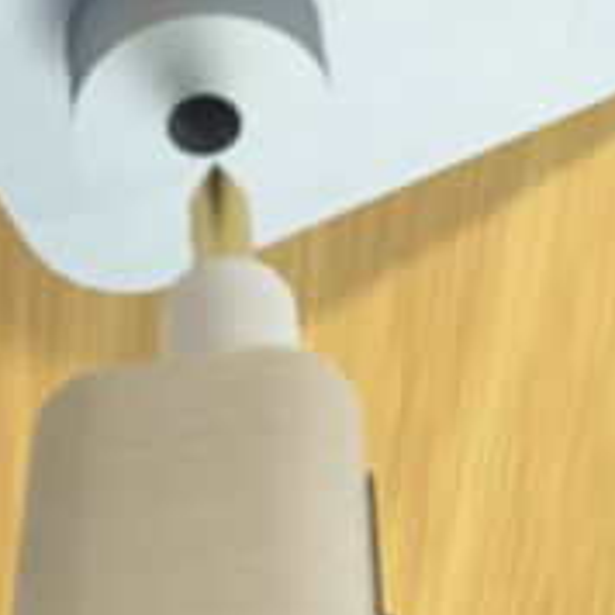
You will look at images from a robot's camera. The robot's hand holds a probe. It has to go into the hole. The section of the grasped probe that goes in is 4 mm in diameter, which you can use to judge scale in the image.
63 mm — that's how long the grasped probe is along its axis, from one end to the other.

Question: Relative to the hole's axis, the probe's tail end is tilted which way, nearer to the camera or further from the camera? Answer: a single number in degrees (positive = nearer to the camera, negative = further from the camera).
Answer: 10
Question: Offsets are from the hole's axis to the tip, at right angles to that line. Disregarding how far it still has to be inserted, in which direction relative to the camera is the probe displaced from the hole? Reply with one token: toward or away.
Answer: away
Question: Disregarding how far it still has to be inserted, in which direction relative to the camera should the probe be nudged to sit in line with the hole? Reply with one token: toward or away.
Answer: toward
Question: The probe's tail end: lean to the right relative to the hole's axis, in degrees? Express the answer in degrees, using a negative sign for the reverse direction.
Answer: -1
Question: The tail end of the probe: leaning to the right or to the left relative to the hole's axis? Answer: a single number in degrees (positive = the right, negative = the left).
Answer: -1
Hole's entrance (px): [204, 125]
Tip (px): [216, 165]
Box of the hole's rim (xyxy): [165, 93, 243, 156]
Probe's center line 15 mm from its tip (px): [224, 270]
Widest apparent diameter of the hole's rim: 78 px
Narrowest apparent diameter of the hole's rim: 63 px
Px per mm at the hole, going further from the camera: 12.2
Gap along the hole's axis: 1.5 mm
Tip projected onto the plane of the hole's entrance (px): [214, 152]
